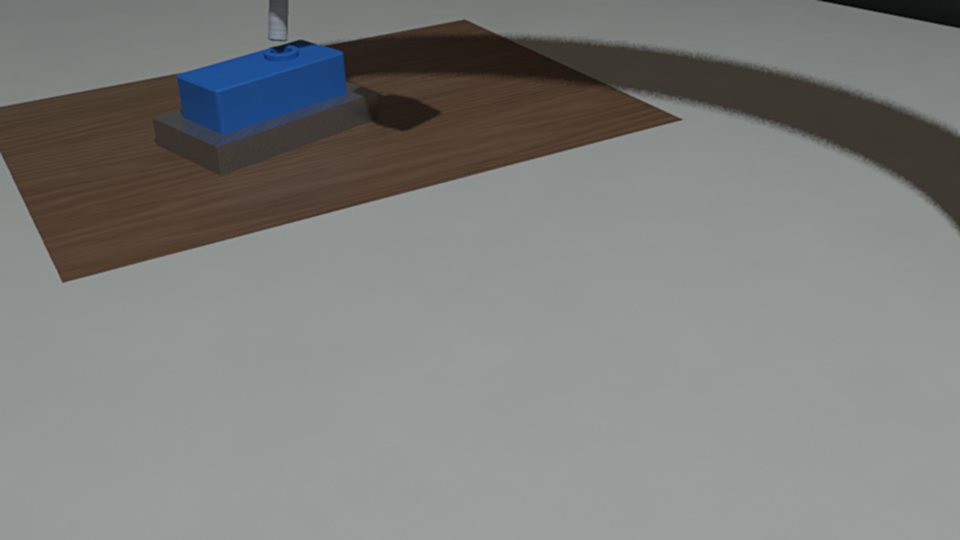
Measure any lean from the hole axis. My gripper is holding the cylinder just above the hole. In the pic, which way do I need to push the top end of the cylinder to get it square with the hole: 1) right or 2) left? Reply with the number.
2
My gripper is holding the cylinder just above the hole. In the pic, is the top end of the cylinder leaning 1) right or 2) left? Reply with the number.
1
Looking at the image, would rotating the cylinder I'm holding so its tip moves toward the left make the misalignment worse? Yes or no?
Yes
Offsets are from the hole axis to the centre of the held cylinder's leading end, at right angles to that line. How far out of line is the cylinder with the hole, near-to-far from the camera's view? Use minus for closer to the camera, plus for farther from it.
+5.4 mm
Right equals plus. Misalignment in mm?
-1.2 mm
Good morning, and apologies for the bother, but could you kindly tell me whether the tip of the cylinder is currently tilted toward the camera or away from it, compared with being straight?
Toward
